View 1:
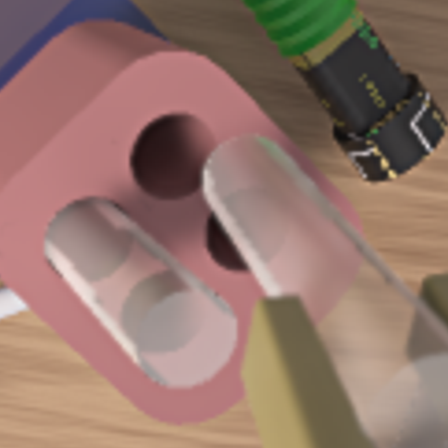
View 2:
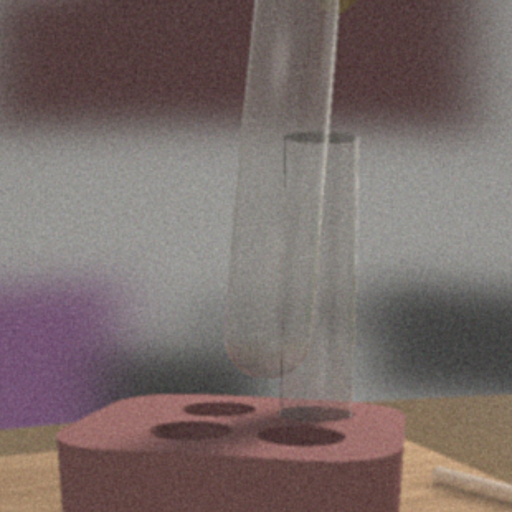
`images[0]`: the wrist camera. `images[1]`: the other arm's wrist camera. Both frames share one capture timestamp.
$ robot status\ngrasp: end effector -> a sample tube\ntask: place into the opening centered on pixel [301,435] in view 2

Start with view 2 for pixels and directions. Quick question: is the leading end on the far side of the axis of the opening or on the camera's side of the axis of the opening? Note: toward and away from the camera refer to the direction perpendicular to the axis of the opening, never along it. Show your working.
View 2: leading end at (264, 377), opening at (301, 435)
View 1: leading end at (238, 167), opening at (173, 156)
Let g be the gap along the axis, d the offset away from view 2's camera, and s the offset to the right in view 2
s ≈ -5.5 mm
In view 2 it looks 8.1 mm out along the axis: 0.97 g + 0.23 d + 0.01 s = 8.1
In view 1 it looks -3.7 mm across the axis (down is positive): 1.0 d - 0.03 s = -3.7
Solving: g = 9.3 mm, d = -3.9 mm
Answer: camera's side

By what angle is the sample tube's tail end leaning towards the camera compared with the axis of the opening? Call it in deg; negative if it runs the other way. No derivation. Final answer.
-8

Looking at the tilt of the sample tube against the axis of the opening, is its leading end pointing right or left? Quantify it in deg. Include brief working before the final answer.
Leading end at (264, 377)
50 mm back along its center line: (292, 47)
If it were straight, that would be at (269, 30)
The difference has a component of 23.6 px right
At about 7.02 px/mm, that's 23.6 / 7.02 = 3.4 mm
Its tail end leans asin(3.4 / 50) = 4° that way, so its leading end points left
Answer: 4° left

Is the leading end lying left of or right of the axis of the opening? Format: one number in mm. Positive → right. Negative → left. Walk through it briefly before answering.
Leading end at (264, 377), opening at (301, 435)
Gap along the axis ≈ 9.3 mm
Pushed straight in, it lands at (263, 441)
Its miss has a component of 37.6 px left
Scale that way ≈ 6.8 px/mm
Offset = 37.6 / 6.8 = 5.5 mm
Answer: -5.5
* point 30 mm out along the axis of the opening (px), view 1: (243, 201)
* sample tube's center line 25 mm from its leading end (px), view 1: (279, 220)
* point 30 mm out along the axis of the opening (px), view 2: (305, 232)
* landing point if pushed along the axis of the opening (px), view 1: (217, 154)
